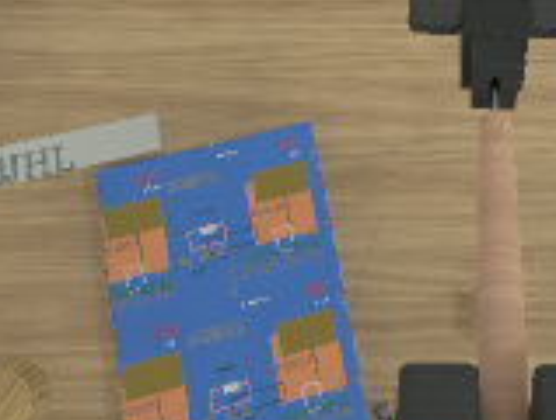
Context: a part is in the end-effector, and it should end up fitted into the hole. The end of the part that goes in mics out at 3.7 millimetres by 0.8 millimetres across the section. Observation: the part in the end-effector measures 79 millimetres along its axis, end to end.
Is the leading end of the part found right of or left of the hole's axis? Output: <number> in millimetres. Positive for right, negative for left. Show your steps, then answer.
Tip at (494, 95), hole at (495, 88)
Gap along the axis ≈ 0.3 mm
Pushed straight in, it lands at (494, 94)
Its miss has a component of 1.0 px left
Scale that way ≈ 6.57 px/mm
Offset = 1.0 / 6.57 = 0.2 mm
Answer: -0.2
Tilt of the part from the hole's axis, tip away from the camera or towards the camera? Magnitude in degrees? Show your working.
If it were straight, the part would be seen about 47° from end-on
It's seen about 53° from end-on
Its back end leans 53 - 47 = 6° away from the camera, so its tip points towards the camera
Answer: towards, 6 degrees
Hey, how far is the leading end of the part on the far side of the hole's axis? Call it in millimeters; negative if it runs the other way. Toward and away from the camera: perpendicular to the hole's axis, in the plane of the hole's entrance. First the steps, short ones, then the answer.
Tip at (494, 95), hole at (495, 88)
Gap along the axis ≈ 0.3 mm
Pushed straight in, it lands at (494, 94)
Its miss has a component of 5.7 px away from the camera
Scale that way ≈ 4.61 px/mm
Offset = 5.7 / 4.61 = 1.2 mm
Answer: 1.2
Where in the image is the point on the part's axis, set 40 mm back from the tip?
(502, 372)
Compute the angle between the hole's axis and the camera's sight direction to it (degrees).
46 degrees
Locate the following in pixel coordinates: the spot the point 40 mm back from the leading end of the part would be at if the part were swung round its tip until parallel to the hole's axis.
(503, 355)
